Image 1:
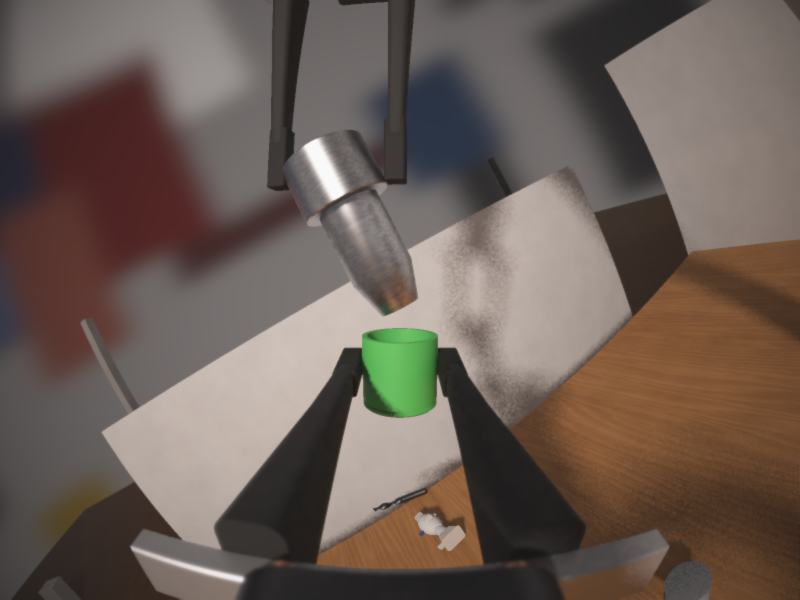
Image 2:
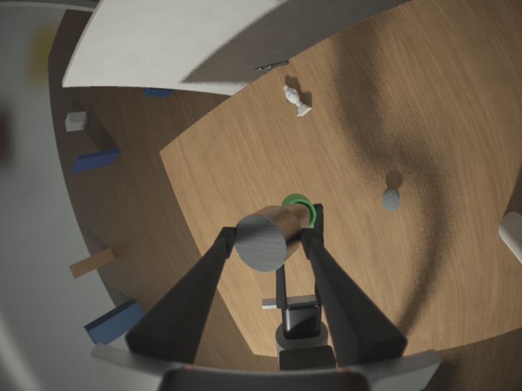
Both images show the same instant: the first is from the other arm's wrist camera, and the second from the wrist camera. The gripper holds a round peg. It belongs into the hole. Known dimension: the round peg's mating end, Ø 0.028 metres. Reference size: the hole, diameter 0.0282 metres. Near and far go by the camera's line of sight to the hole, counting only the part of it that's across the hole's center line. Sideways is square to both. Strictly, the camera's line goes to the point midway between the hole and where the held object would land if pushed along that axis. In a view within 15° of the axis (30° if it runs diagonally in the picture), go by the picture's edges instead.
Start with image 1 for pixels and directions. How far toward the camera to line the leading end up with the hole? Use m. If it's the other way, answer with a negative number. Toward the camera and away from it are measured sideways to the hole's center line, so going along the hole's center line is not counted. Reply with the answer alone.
0.0052

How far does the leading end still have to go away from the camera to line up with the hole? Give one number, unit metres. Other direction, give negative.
-0.0052

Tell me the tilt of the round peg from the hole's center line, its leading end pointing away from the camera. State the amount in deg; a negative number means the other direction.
-1

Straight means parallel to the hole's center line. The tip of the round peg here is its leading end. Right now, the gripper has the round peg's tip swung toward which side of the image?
Right

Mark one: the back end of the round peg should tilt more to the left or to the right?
right
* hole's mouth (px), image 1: [400, 335]
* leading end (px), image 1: [400, 307]
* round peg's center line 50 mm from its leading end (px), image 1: [348, 205]
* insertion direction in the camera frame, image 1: [0.00, 0.99, 0.11]
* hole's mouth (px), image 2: [299, 215]
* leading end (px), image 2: [300, 213]
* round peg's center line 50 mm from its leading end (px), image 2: [276, 231]
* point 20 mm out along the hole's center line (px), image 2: [302, 221]
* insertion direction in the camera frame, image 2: [0.03, -0.19, 0.98]
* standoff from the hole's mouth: 0.0114 m
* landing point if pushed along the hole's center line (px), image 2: [299, 210]
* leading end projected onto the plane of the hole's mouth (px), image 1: [400, 332]

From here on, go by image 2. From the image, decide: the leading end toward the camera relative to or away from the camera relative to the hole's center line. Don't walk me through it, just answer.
toward

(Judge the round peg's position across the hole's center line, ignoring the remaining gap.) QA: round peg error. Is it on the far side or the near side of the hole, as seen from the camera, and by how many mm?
Near side, 4.8 mm
